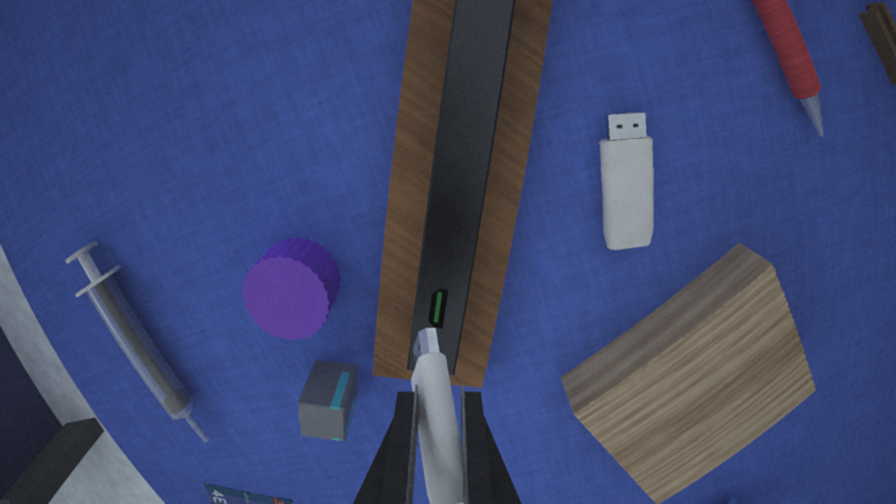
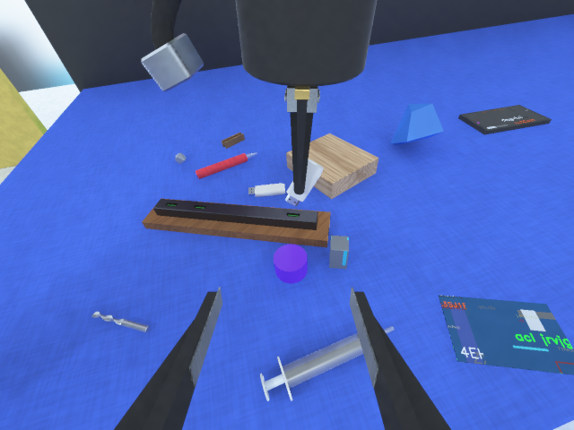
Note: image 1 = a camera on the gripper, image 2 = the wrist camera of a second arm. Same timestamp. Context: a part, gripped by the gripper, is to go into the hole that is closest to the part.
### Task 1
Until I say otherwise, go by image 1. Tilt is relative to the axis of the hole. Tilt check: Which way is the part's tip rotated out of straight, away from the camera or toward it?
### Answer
The tip is rotated 31° toward the camera.

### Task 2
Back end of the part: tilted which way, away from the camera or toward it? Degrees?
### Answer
Away from the camera, 31°

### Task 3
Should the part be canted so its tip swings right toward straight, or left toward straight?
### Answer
Right

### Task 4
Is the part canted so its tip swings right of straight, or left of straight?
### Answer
Left

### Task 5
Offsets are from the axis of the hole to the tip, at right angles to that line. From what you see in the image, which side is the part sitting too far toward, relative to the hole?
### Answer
The left

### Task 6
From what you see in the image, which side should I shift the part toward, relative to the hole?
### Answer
The right

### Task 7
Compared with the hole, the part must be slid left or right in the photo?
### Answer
Right
